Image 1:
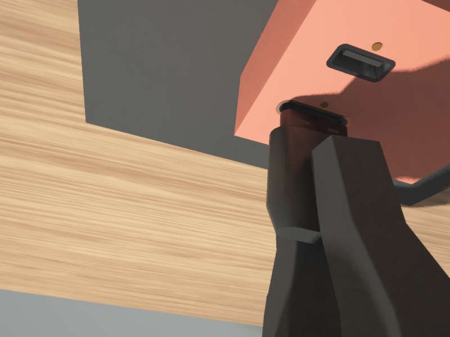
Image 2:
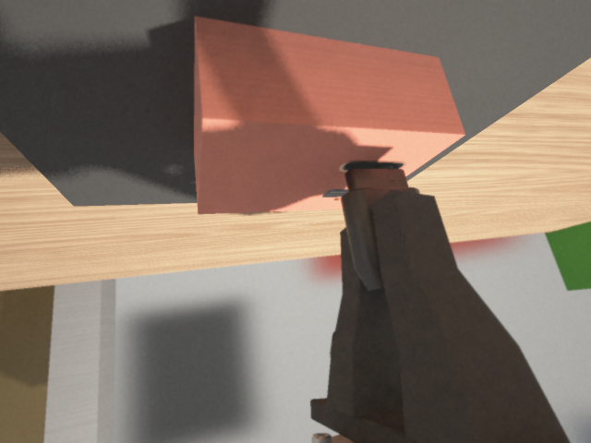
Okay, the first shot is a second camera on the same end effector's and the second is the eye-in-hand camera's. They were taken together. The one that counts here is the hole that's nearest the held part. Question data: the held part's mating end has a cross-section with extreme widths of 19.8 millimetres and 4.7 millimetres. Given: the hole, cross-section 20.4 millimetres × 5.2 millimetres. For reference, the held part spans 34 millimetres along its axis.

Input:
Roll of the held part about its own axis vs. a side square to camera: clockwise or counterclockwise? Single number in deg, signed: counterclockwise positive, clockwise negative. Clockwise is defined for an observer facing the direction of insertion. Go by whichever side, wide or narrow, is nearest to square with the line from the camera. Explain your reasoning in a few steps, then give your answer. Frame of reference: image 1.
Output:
Across its tip, its midline runs from [281, 111] to [344, 130]
Square to the camera, that would run from [278, 124] to [351, 119]
So it's rolled about 32° clockwise
Answer: -32

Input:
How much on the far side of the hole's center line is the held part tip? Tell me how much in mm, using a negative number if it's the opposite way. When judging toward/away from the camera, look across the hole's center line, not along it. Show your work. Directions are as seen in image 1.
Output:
Image 1: tip at [313, 121], hole at [313, 116]
Image 2: tip at [374, 171], hole at [373, 166]
Let g be the gap along the axis, d the offset away from image 1's camera, and s the offset to the right in image 1
s ≈ 0.0 mm
In image 1 it looks 1.5 mm out along the axis: 0.77 g + 0.63 d = 1.5
In image 2 it looks 1.7 mm out along the axis: 0.92 g - 0.39 d - 0.04 s = 1.7
Solving: g = 1.9 mm, d = 0.1 mm
Answer: 0.1

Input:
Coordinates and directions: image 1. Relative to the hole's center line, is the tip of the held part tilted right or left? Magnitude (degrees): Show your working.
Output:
Tip at [313, 121]
30 mm back along its center line: [317, 223]
If it were straight, that would be at [317, 223]
The difference has a component of 0.0 px left
At about 4.46 px/mm, that's 0.0 / 4.46 = 0.0 mm
Its back end leans asin(0.0 / 30) = 0° that way
Answer: 0 degrees
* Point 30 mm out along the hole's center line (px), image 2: [397, 265]
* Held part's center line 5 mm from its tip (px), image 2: [378, 187]
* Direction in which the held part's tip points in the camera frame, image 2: [-0.15, -0.95, 0.28]
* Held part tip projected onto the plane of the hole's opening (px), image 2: [373, 166]
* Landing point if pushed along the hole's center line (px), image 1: [313, 116]
